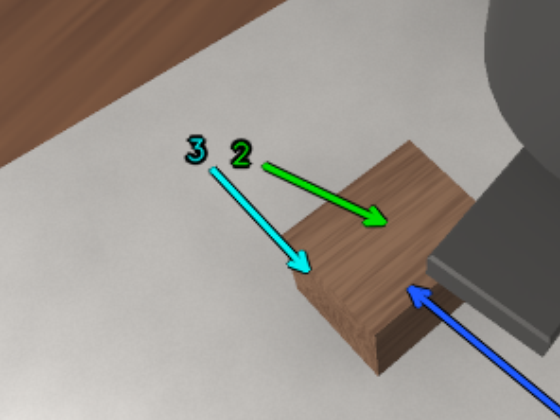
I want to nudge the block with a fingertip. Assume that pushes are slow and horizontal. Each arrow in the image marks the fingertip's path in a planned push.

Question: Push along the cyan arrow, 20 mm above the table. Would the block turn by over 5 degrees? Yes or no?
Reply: Yes
